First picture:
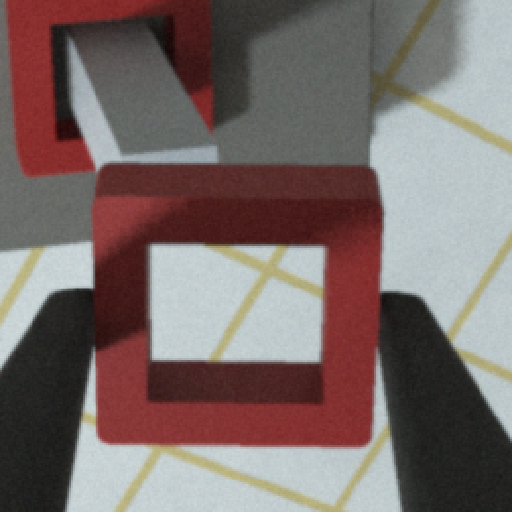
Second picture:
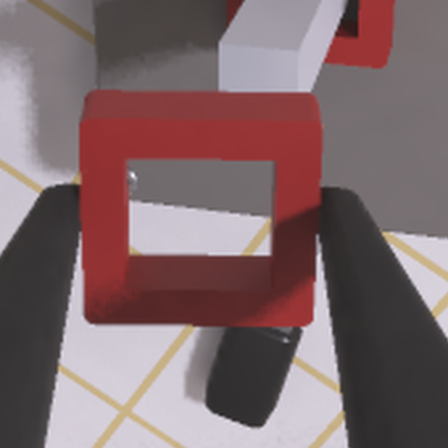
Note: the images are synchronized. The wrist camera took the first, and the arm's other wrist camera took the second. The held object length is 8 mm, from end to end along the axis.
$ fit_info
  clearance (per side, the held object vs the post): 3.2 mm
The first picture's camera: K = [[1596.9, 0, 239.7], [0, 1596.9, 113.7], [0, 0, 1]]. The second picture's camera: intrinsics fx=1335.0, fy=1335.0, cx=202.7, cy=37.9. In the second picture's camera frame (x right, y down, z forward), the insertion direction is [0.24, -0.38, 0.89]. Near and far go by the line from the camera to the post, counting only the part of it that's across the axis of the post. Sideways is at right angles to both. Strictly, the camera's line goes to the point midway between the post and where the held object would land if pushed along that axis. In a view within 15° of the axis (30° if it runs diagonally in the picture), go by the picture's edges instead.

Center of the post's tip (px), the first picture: [170, 194]
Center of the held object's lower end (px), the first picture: [236, 286]
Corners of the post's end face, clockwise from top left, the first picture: [121, 155], [216, 145], [218, 232], [125, 242]
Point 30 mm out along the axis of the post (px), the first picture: [226, 309]
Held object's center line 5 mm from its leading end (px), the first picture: [236, 310]
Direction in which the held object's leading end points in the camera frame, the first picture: [0.00, -0.38, 0.92]
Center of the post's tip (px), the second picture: [257, 84]
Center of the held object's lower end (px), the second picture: [200, 193]
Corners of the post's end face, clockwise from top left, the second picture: [218, 43], [298, 51], [297, 124], [218, 116]
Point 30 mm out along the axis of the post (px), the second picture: [208, 181]
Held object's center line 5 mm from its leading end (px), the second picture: [199, 212]
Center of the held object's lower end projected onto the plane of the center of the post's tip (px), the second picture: [248, 96]
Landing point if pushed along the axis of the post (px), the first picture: [181, 177]
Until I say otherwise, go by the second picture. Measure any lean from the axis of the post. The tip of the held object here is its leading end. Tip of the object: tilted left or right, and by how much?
Left by 12°
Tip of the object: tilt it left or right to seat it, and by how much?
Right by 12°
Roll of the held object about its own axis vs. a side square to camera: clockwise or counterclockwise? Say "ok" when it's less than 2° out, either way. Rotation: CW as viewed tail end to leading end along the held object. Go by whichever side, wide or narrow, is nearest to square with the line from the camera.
ok
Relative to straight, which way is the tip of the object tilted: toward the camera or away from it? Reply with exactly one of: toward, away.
away
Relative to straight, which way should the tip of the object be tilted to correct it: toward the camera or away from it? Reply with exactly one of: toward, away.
toward
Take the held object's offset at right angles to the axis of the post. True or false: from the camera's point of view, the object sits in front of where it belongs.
False
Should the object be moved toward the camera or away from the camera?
toward the camera
